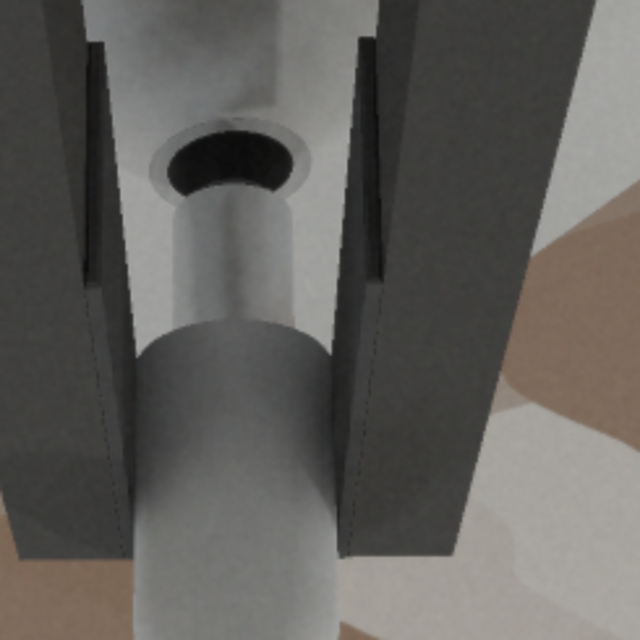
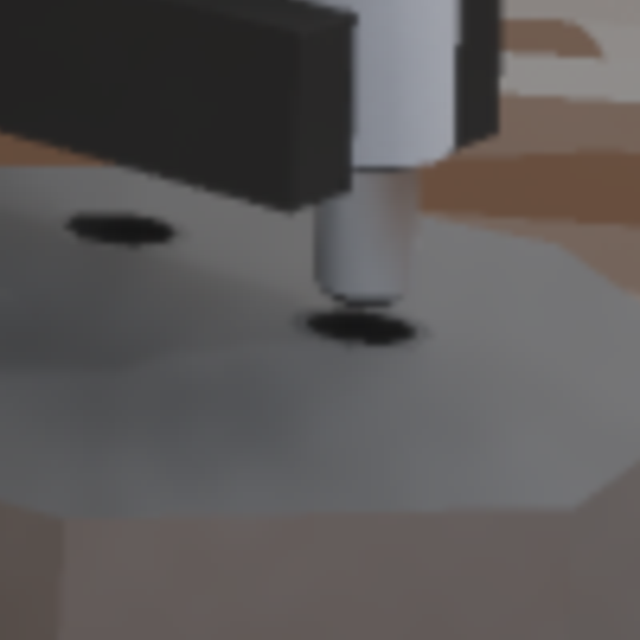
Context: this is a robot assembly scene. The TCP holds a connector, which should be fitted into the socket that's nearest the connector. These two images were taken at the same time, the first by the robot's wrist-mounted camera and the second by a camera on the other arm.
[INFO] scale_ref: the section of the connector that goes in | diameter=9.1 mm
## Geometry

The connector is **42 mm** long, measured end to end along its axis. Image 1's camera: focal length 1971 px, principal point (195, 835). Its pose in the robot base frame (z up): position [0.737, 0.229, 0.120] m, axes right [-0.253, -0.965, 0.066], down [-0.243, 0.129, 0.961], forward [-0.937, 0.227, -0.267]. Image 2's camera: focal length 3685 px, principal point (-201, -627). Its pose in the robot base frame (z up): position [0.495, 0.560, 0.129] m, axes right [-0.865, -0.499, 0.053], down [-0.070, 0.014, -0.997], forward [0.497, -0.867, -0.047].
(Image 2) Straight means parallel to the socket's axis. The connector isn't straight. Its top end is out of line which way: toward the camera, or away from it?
toward
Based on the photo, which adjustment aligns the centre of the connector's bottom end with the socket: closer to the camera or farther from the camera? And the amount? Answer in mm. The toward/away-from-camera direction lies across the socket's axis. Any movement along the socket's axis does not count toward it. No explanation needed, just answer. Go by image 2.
0.1 mm farther
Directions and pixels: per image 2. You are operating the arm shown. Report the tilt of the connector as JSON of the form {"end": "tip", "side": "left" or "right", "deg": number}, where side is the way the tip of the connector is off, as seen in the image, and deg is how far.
{"end": "tip", "side": "right", "deg": 2}
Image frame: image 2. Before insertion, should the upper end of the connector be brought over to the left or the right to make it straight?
right
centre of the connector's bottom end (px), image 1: (232, 203)
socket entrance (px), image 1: (230, 168)
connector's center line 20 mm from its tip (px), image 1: (234, 443)
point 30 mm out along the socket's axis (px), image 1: (259, 531)
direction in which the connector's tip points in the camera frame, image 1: [0.00, -0.97, 0.26]
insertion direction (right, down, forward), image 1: [-0.07, -0.96, 0.27]
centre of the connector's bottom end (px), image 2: (364, 295)
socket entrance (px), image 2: (361, 328)
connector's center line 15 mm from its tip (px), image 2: (368, 130)
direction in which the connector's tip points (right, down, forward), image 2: [-0.01, 1.00, 0.10]
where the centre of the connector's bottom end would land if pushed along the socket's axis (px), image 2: (362, 328)
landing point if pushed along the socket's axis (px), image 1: (229, 169)
